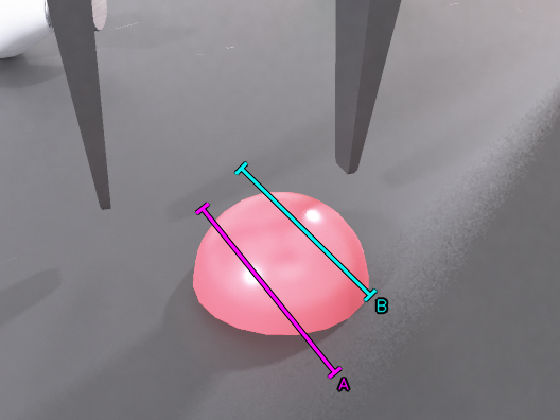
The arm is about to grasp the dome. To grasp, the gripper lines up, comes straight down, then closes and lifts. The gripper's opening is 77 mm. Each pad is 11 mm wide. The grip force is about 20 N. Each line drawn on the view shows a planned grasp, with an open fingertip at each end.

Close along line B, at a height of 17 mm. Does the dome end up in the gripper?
No.
